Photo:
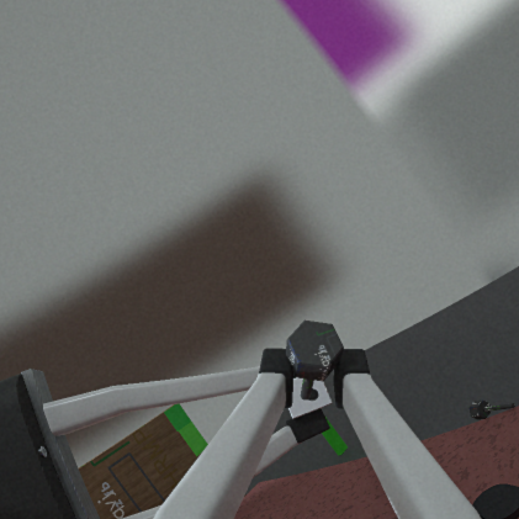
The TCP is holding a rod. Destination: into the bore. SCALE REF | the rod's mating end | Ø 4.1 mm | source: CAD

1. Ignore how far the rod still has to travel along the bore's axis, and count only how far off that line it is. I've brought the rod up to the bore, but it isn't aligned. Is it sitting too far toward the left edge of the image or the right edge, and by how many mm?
The left edge, 2.8 mm

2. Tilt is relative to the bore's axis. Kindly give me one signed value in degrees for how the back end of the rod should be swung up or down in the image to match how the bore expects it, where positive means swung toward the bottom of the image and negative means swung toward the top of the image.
+21.0°

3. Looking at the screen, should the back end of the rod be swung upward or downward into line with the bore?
downward

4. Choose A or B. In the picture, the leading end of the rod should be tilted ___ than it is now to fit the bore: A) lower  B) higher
B

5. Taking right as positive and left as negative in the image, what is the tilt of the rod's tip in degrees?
-3.7°

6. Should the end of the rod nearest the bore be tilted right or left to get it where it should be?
right
